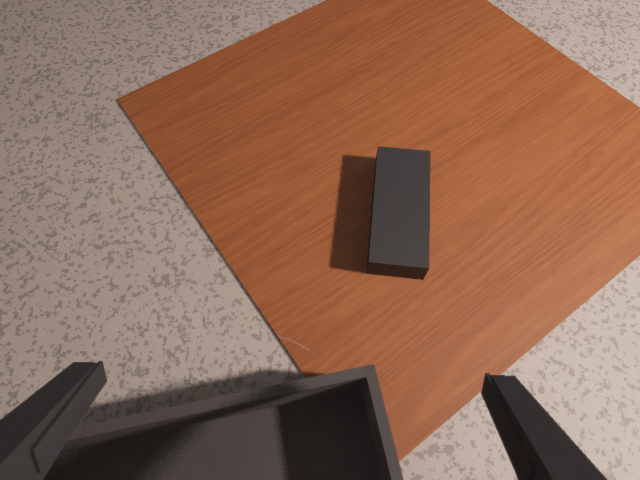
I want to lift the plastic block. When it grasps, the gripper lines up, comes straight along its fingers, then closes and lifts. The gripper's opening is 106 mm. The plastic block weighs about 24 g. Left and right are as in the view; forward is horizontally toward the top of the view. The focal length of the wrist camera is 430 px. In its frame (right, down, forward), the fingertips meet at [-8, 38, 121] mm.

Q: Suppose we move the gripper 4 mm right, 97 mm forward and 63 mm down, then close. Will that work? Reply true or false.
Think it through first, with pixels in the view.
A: Open fingertips: [211, 200] and [418, 205]
Their height above the table: 9 mm
Way in: a finger hits the plastic block at [423, 219].
Answer: false

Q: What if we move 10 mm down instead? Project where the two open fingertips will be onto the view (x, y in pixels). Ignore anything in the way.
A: [120, 376] and [472, 388]

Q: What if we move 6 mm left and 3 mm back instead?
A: [83, 381] and [464, 393]

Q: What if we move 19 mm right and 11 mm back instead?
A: [167, 411] and [563, 424]

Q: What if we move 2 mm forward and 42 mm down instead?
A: [157, 386] and [444, 396]

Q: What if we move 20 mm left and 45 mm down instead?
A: [107, 392] and [389, 402]

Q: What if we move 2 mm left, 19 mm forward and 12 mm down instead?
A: [128, 318] and [453, 328]
